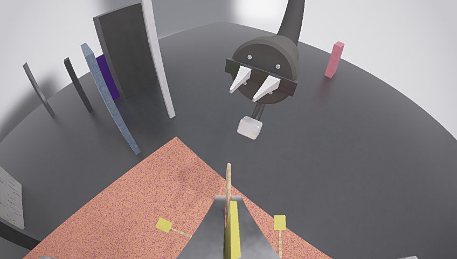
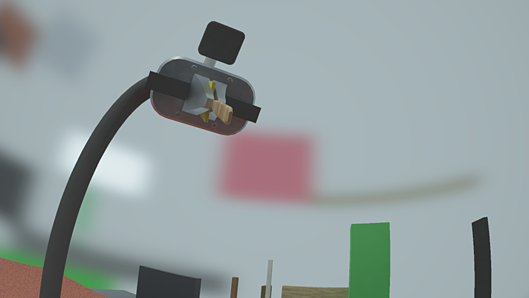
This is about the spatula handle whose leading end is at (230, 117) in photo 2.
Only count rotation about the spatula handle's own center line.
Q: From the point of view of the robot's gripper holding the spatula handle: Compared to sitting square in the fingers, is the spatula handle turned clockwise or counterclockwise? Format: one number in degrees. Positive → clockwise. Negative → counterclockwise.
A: 8

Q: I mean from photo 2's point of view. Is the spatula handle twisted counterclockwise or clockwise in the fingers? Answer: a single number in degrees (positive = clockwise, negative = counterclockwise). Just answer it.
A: -8
